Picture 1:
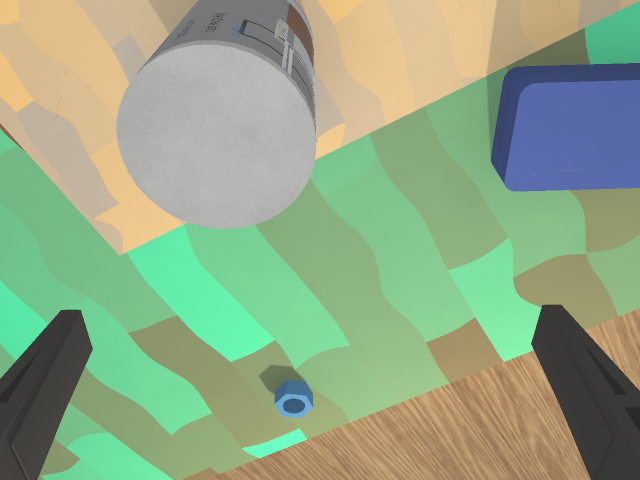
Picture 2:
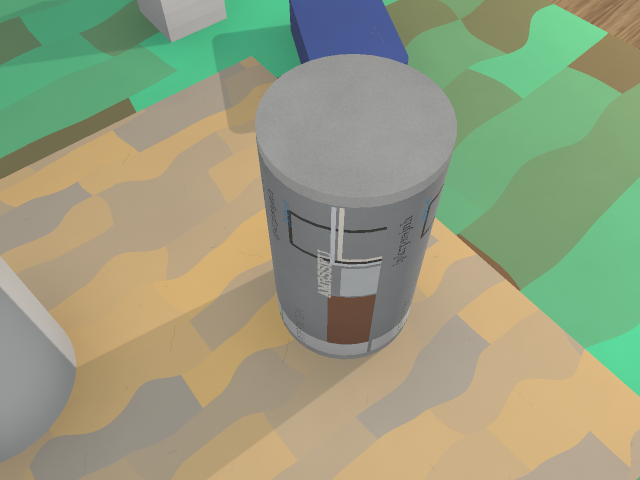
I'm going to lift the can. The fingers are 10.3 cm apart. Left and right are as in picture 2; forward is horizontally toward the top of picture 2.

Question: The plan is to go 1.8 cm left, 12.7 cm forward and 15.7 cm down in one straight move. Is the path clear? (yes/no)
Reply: yes
